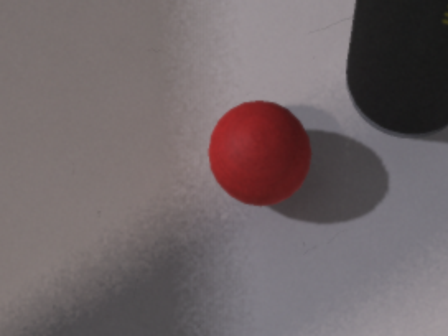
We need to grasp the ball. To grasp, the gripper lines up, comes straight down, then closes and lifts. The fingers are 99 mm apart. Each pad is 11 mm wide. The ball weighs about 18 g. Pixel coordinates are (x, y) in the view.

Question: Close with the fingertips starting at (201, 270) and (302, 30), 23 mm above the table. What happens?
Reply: It's held firmly, and lifts cleanly.
